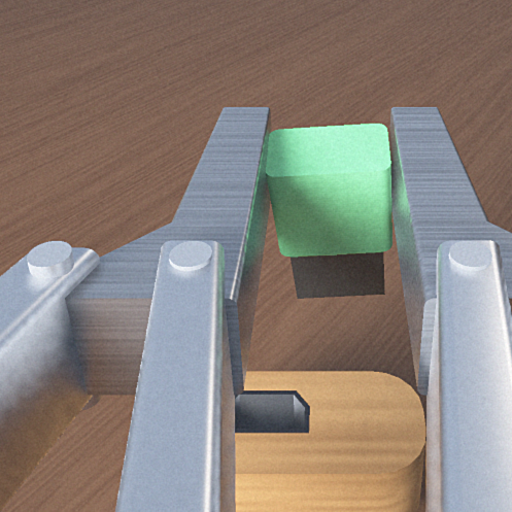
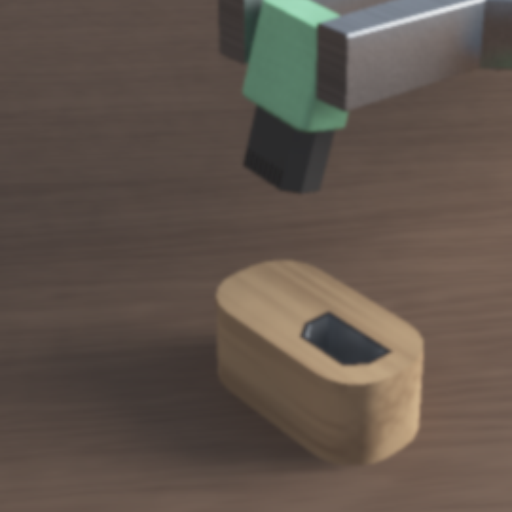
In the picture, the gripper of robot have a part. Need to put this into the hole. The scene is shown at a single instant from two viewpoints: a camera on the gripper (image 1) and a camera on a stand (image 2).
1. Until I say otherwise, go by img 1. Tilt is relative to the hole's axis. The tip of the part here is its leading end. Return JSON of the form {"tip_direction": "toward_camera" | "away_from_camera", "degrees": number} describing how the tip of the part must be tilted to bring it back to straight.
{"tip_direction": "toward_camera", "degrees": 12}

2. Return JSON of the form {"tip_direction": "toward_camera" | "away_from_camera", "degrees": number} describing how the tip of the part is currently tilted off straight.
{"tip_direction": "away_from_camera", "degrees": 12}

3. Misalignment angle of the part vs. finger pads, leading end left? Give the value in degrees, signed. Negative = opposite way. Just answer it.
-4

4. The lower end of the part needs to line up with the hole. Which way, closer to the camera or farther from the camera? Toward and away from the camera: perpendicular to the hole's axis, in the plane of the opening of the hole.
closer

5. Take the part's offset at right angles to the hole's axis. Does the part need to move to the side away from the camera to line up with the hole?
No

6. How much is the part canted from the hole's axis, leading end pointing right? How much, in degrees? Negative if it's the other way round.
+5

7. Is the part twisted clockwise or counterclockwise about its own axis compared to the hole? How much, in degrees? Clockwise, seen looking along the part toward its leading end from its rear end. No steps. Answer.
0°
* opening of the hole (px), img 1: [264, 411]
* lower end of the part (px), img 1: [340, 279]
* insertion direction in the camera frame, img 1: [0.00, 0.88, 0.47]
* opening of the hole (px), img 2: [340, 340]
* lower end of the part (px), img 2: [276, 176]
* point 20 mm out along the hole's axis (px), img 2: [343, 252]
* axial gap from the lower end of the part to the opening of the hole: 31.1 mm
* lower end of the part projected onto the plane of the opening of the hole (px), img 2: [275, 313]
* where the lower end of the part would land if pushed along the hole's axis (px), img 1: [339, 397]
